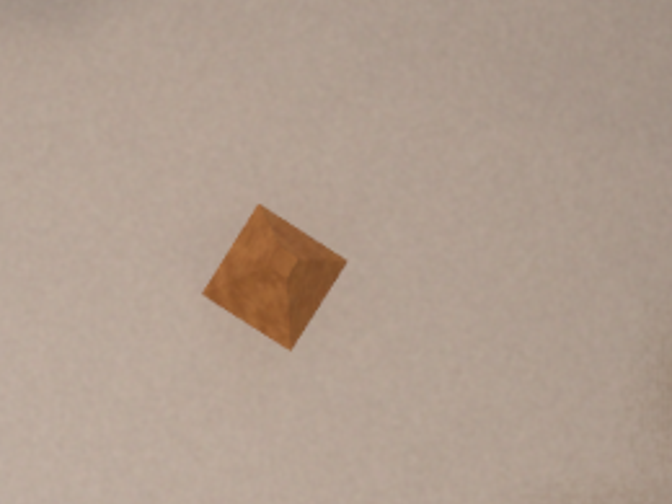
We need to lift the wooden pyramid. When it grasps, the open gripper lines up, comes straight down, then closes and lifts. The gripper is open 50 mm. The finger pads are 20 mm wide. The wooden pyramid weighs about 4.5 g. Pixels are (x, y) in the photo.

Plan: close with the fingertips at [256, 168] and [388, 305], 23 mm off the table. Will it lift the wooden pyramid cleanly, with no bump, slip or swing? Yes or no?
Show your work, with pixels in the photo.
Way in: clear.
Between the pads: nothing. They close 3 mm short of it.
Answer: No
